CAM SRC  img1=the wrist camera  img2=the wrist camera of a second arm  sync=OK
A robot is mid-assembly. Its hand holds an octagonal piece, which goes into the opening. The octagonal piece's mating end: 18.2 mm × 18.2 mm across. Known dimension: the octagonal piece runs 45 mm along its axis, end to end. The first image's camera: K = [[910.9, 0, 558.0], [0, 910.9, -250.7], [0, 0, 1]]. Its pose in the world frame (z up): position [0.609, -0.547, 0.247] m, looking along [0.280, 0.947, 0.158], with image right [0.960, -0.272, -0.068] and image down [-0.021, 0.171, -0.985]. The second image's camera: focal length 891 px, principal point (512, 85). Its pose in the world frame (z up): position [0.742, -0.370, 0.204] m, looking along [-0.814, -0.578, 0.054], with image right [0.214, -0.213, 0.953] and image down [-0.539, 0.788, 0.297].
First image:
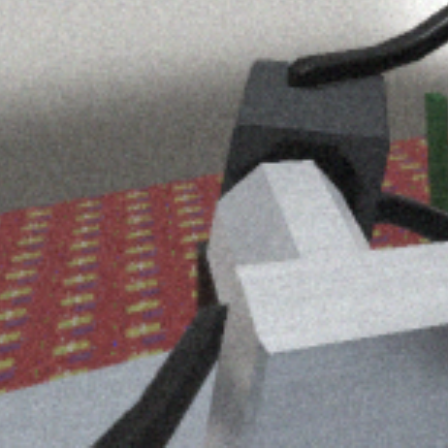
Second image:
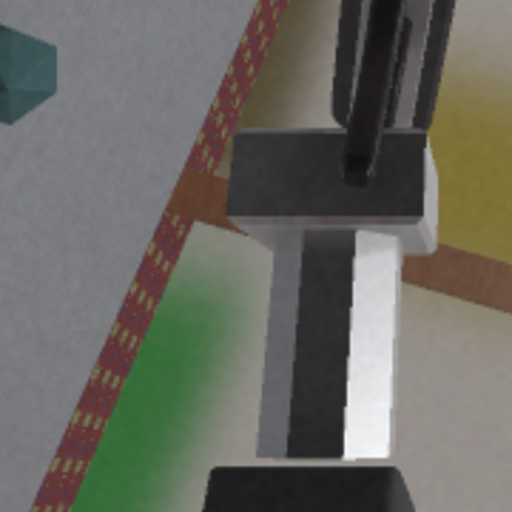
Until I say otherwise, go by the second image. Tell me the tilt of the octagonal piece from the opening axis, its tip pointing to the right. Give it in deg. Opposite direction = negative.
3
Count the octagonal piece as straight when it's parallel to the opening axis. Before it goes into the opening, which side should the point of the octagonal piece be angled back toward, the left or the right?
It should be angled back toward the left.
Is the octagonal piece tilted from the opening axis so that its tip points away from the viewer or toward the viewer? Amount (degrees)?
away, 17°
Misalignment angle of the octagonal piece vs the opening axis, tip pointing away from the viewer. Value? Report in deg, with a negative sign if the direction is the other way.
17
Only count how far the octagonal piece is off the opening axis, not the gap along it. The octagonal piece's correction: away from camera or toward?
Toward the camera.
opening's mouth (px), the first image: (299, 205)
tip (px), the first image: (275, 222)
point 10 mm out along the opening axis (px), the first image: (295, 241)
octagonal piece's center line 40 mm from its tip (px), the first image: (356, 419)
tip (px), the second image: (327, 456)
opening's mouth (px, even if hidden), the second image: (320, 488)
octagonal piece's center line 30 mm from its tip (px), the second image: (340, 244)
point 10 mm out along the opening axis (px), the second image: (329, 413)
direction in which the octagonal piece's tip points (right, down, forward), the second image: [0.00, 0.94, -0.34]
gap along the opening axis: 5.0 mm
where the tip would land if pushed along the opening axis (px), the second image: (322, 493)
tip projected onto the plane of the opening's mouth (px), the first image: (278, 204)
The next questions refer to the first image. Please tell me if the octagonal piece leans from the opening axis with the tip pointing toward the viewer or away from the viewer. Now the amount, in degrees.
toward, 1°
